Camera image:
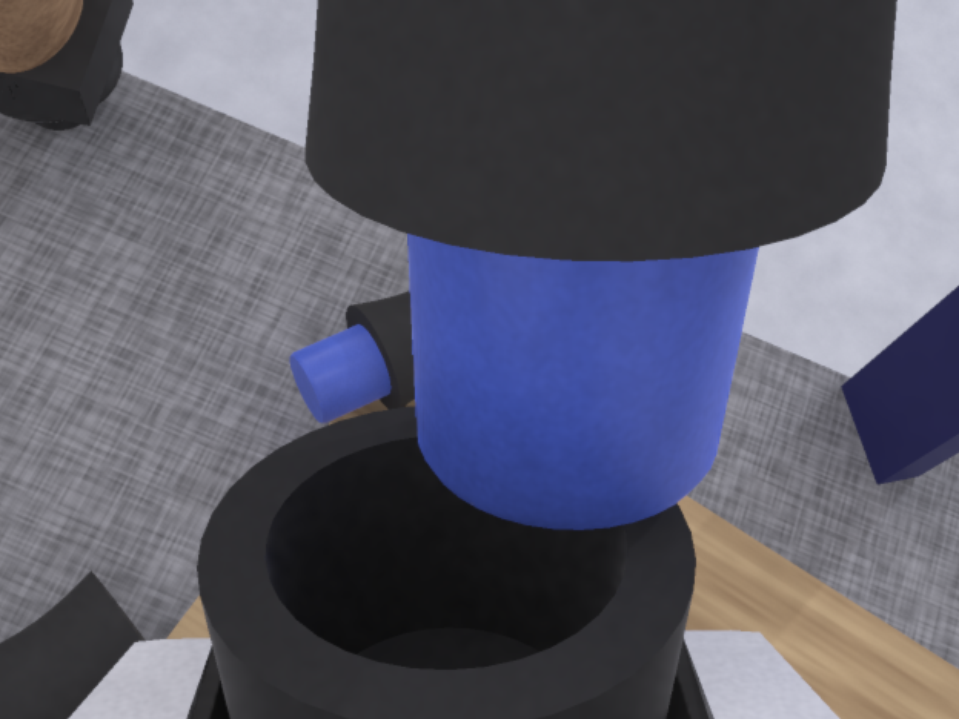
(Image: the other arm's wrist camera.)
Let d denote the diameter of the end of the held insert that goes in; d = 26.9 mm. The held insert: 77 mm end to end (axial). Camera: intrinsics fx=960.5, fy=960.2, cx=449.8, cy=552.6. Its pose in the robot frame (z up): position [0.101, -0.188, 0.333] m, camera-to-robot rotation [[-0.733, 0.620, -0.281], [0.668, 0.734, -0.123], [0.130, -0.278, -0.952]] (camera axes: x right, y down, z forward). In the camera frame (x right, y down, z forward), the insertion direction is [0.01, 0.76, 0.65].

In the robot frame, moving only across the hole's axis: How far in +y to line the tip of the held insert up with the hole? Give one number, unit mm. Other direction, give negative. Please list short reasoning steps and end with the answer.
Move right ≈ -10.1 mm, along [-0.69, 0.70, 0.17]
Move away from the camera ≈ -10.8 mm, along [-0.67, -0.53, -0.53]
y: -10.1 × 0.7 + -10.8 × -0.53 = -1.3 mm
Final answer: -1.3

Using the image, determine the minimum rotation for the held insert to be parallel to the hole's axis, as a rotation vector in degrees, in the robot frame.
[0, -1, 0]

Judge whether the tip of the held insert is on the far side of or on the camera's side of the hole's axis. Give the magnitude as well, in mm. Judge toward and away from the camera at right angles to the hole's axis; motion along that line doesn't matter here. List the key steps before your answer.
Tip at (564, 439), hole at (446, 536)
Gap along the axis ≈ 3.0 mm
Pushed straight in, it lands at (562, 465)
Its miss has a component of 74.1 px away from the camera
Scale that way ≈ 6.85 px/mm
Offset = 74.1 / 6.85 = 10.8 mm
Final answer: 10.8 mm to the far side

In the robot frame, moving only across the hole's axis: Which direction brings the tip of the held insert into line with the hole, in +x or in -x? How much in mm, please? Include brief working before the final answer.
Move right ≈ -10.1 mm, along [-0.69, 0.70, 0.17]
Move away from the camera ≈ -10.8 mm, along [-0.67, -0.53, -0.53]
x: -10.1 × -0.69 + -10.8 × -0.67 = 14.2 mm
Final answer: 14.2 mm +x

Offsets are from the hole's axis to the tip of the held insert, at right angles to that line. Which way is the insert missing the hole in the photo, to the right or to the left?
It's missing it to the right.

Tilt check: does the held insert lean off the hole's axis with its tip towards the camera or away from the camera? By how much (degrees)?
1° away

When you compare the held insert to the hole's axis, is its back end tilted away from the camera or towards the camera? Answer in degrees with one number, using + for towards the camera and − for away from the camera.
1

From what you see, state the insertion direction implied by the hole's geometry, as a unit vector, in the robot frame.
[0.28, 0.48, -0.83]

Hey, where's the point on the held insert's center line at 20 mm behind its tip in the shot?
(580, 226)

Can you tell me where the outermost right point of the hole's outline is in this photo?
(627, 542)

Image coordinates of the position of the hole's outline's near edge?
(431, 669)

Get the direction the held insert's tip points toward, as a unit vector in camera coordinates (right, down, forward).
[0.02, 0.75, 0.67]

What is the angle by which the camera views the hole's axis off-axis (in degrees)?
50

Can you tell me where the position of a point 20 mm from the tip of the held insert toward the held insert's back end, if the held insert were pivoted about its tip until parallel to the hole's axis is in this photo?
(582, 224)

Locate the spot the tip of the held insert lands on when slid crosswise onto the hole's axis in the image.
(445, 508)
